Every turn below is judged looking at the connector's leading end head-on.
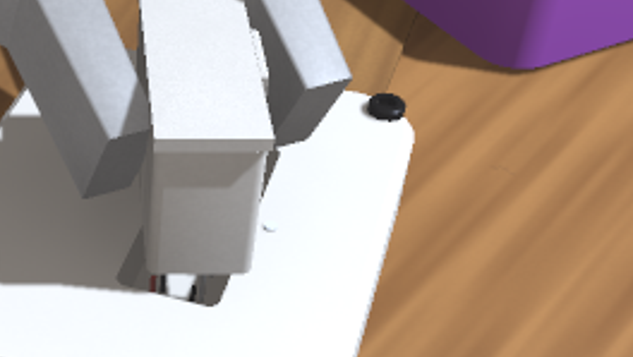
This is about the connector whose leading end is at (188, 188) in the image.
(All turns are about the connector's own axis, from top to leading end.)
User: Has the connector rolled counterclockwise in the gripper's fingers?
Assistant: Yes
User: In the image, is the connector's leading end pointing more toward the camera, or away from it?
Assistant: Away
